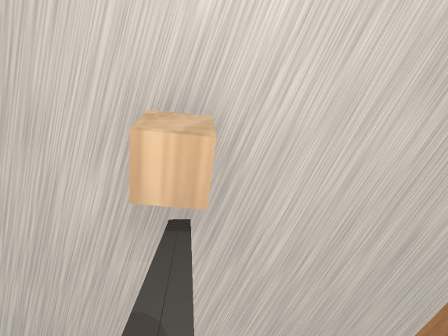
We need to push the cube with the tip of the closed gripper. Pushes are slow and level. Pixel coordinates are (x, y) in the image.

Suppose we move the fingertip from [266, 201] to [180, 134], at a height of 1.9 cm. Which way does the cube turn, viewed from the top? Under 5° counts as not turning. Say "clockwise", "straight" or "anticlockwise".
anticlockwise
